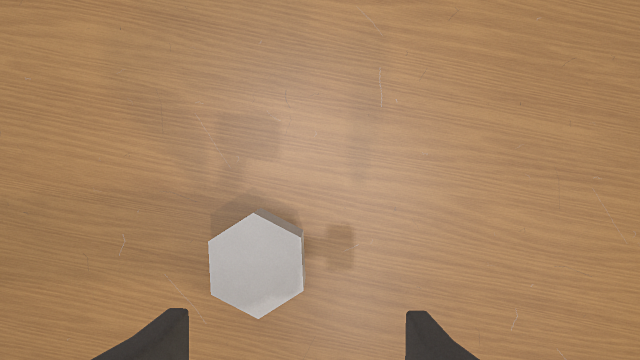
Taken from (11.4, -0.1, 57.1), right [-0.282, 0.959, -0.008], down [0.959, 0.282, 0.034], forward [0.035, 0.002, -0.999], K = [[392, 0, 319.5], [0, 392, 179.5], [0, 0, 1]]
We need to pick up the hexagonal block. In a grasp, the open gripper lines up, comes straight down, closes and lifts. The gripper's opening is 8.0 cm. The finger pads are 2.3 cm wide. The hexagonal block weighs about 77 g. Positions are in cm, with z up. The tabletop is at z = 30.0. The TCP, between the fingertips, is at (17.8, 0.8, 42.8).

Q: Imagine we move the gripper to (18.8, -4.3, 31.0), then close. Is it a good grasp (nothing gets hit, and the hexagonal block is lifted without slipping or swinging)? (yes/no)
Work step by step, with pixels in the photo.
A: Open fingertips: (172, 253) and (291, 254)
Their height above the table: 1.0 cm
Way in: a finger hits the hexagonal block at (300, 280).
Answer: no
